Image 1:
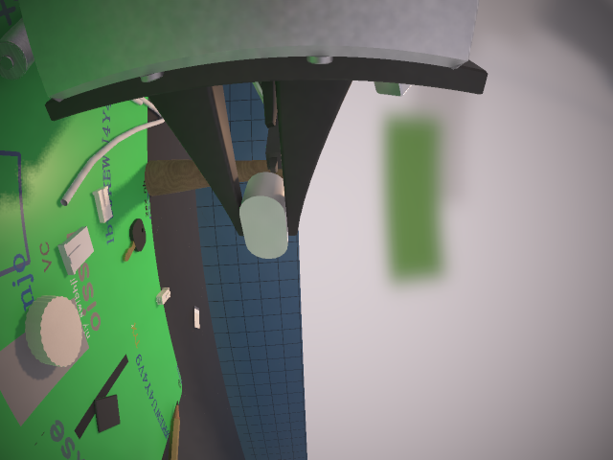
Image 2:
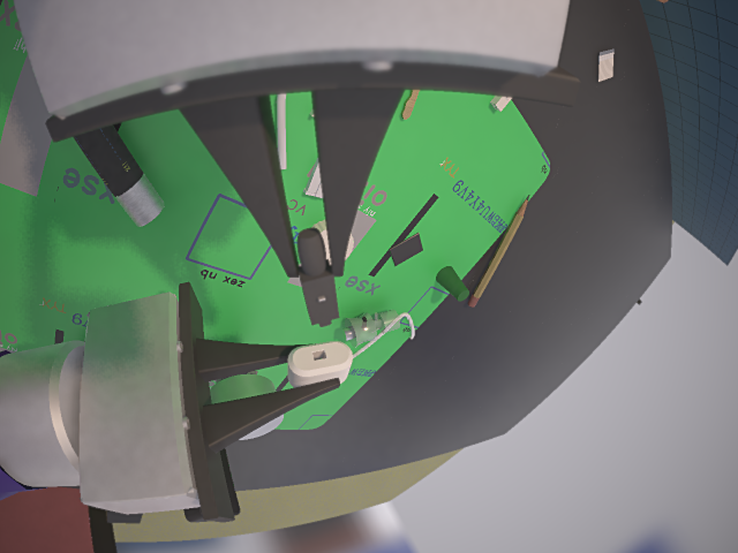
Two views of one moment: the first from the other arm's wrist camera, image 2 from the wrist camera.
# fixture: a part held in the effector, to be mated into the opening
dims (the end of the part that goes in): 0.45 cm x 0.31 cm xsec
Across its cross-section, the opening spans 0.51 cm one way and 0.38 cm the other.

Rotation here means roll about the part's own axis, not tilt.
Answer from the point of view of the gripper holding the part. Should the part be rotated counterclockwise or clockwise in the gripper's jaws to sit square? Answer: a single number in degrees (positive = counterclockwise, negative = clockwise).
-18
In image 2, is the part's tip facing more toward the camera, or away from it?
away
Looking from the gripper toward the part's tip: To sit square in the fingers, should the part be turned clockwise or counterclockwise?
clockwise
